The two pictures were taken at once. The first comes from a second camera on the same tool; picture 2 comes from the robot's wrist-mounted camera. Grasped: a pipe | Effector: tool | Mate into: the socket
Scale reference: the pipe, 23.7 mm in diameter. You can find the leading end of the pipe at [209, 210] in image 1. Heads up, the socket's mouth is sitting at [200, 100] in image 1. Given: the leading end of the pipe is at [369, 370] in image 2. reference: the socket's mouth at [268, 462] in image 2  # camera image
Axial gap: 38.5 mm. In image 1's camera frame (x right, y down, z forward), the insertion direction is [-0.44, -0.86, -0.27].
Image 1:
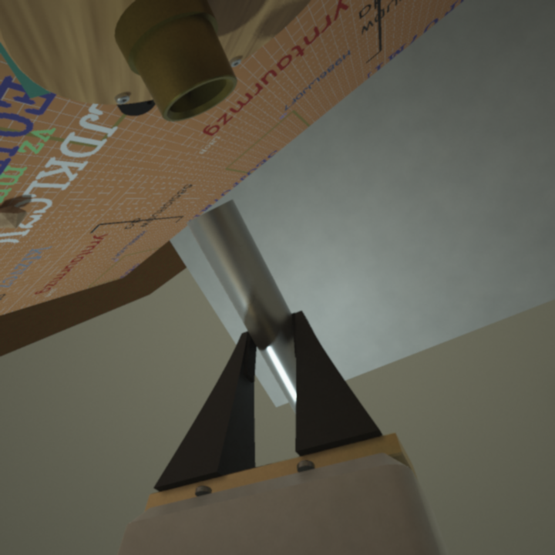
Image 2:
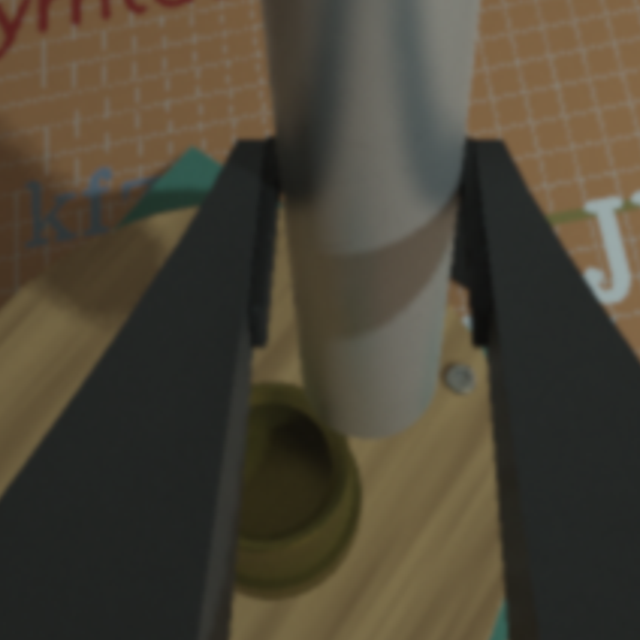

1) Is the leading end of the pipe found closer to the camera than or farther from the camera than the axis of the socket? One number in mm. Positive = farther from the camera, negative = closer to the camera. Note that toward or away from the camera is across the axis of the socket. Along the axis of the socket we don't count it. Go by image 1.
9
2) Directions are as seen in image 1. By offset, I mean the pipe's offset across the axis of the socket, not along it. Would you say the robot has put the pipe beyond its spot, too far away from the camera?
Yes
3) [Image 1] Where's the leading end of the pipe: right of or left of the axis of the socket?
Left
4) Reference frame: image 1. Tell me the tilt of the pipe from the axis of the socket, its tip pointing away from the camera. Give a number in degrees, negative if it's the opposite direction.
0
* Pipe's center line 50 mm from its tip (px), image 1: [259, 302]
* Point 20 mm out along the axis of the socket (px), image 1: [225, 150]
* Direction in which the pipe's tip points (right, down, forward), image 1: [-0.44, -0.86, -0.27]
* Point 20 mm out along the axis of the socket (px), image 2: [261, 426]
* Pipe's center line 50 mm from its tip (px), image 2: [370, 232]
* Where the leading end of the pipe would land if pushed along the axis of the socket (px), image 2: [369, 446]
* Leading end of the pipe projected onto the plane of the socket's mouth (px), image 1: [164, 126]
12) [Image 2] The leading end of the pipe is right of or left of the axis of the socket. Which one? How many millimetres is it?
Right, 20 mm
